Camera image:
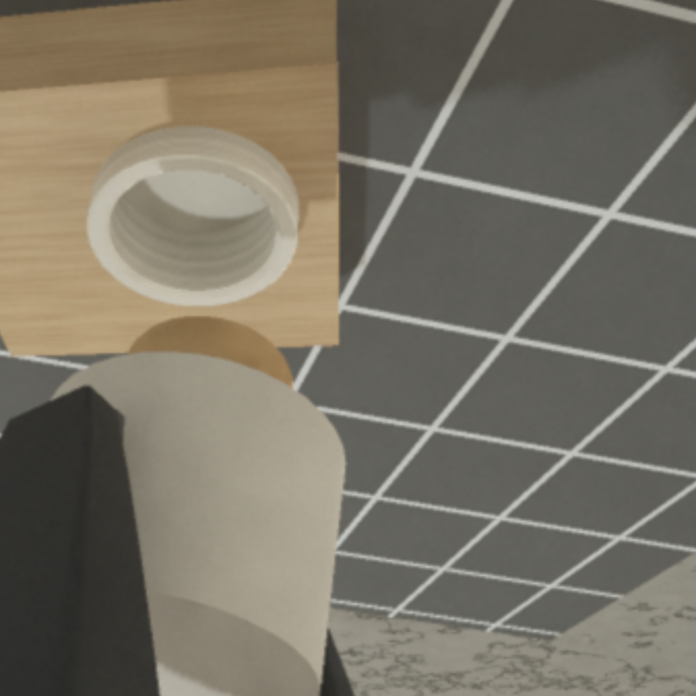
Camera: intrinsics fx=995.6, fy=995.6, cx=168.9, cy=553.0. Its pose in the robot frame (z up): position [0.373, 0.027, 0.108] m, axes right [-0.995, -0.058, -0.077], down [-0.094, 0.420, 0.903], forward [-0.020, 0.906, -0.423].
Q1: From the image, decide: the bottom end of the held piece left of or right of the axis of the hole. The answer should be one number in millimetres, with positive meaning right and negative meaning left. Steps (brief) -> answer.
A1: Tip at (209, 372), hole at (191, 239)
Gap along the axis ≈ 30.2 mm
Pushed straight in, it lands at (221, 207)
Its miss has a component of 27.4 px right
Scale that way ≈ 6.48 px/mm
Offset = 27.4 / 6.48 = 4.2 mm
Final answer: 4.2
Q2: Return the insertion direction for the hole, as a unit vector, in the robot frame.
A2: [0.00, 0.00, -1.00]
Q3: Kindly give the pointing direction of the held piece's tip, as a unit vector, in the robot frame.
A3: [-0.11, 0.07, -0.99]
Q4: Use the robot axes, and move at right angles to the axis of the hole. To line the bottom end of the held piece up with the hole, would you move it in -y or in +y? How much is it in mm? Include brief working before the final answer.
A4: Move right ≈ -4.2 mm, along [-1.00, -0.03, 0.00]
Move away from the camera ≈ 7.3 mm, along [-0.03, 1.00, 0.00]
y: -4.2 × -0.03 + 7.3 × 1.0 = 7.4 mm
Final answer: 7.4 mm +y
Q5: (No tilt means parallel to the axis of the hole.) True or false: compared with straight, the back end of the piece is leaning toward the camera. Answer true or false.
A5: true
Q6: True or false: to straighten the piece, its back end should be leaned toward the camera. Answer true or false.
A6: false
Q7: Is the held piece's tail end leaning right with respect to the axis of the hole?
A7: no
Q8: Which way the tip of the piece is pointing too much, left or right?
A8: It points too much to the right.
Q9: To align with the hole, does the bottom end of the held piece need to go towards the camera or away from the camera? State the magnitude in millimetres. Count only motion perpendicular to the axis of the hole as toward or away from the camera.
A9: 7.3 mm away
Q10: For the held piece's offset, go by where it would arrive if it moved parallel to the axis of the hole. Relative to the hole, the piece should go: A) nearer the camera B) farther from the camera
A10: B
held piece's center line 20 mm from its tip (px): (185, 492)
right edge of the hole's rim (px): (275, 245)
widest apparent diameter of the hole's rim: 168 px
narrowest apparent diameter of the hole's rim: 119 px
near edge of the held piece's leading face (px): (216, 317)
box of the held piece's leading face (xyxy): [131, 316, 289, 422]
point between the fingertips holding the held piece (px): (184, 518)
